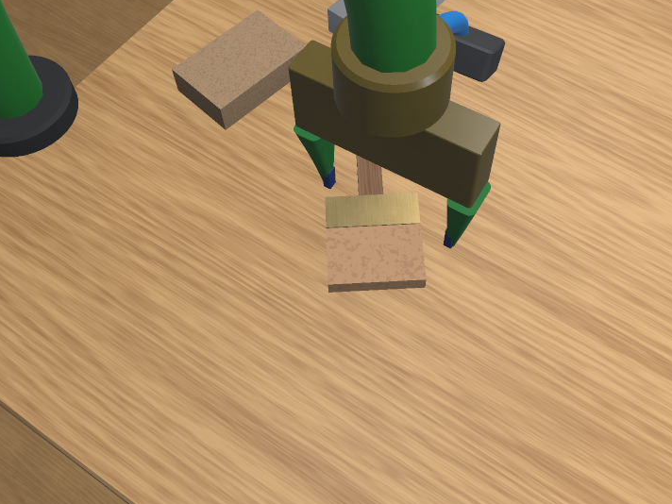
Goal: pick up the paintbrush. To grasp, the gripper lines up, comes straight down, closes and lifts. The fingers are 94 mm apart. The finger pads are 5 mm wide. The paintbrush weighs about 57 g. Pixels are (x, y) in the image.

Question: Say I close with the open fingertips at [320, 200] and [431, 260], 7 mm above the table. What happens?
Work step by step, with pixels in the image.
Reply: Way in: clear.
The fingers overlap it by 6 mm from their tips.
Width at the pads: 85 mm
Once gripped, the pads press on it about 15° from head-on.
Weight: about 57 g
Center of mass: [371, 204], 21 mm horizontally from the middle of where it's gripped
The pads can hold that.
Answer: It's held firmly, and lifts cleanly.
